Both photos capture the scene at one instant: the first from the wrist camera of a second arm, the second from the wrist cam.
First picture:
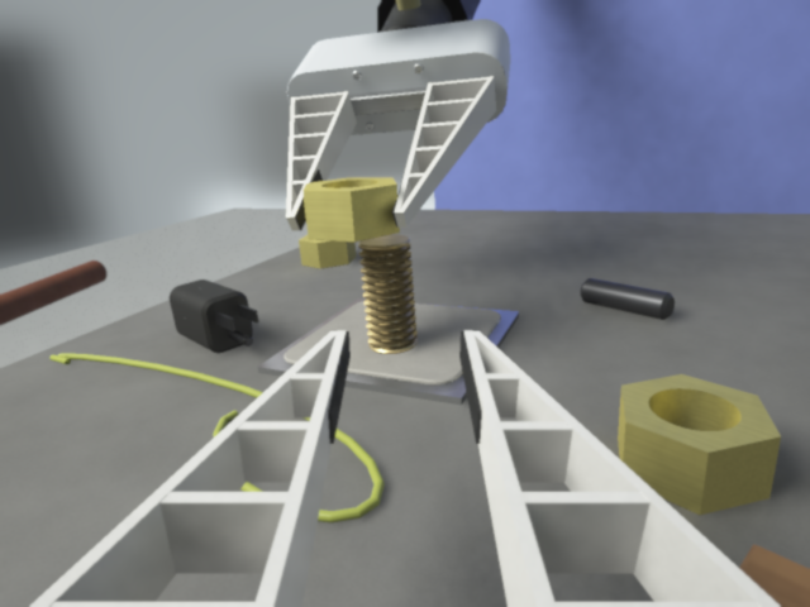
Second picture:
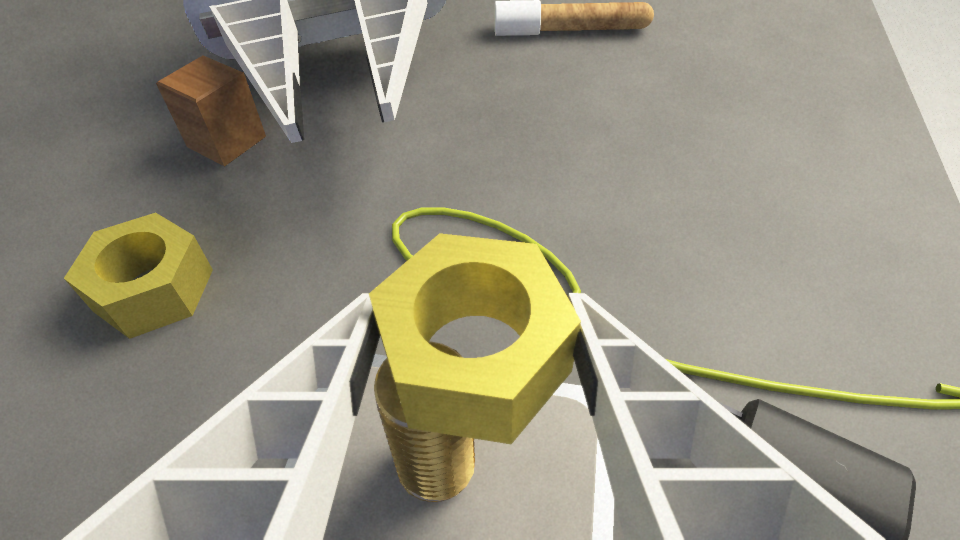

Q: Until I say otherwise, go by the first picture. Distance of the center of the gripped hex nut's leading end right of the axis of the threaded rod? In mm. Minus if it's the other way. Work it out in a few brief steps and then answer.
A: Lower end at (354, 230), threaded rod at (384, 240)
Gap along the axis ≈ 5.1 mm
Pushed straight on, it lands at (355, 242)
Its miss has a component of 28.9 px left
Scale that way ≈ 2.26 px/mm
Offset = 28.9 / 2.26 = 12.8 mm
So: -12.8
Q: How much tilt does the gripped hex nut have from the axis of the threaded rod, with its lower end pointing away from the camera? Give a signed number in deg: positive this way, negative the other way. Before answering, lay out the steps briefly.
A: If it were straight, the gripped hex nut would be seen about 78° from end-on
It's seen about 78° from end-on
Its back end leans 78 - 78 = 0°
So: 0
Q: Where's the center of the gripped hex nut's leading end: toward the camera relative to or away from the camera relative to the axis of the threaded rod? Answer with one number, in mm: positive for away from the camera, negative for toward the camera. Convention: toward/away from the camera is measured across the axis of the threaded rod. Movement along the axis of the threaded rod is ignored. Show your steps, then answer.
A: The first picture: lower end at (354, 230), threaded rod at (384, 240)
The second picture: lower end at (475, 358), threaded rod at (422, 381)
Let g be the gap along the axis, d the offset away from the first picture's camera, and s the offset to the right in the first picture
s ≈ -12.8 mm
In the first picture it looks 5.2 mm out along the axis: 0.98 g + 0.22 d + 0.01 s = 5.2
In the second picture it looks 2.9 mm out along the axis: 0.49 g - 0.87 d - 0.11 s = 2.9
Solving: g = 5.2 mm, d = 1.2 mm
So: 1.2
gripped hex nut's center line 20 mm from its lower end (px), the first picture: (350, 184)
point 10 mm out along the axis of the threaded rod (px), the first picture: (382, 217)
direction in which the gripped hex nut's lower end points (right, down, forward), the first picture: [0.05, 0.94, 0.34]
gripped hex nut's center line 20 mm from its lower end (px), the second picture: (472, 308)
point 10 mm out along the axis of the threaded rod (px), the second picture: (419, 359)
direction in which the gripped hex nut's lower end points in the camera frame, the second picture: [0.04, 0.64, 0.76]
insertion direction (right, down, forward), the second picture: [0.01, 0.64, 0.77]
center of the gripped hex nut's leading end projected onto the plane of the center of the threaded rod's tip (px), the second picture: (475, 369)
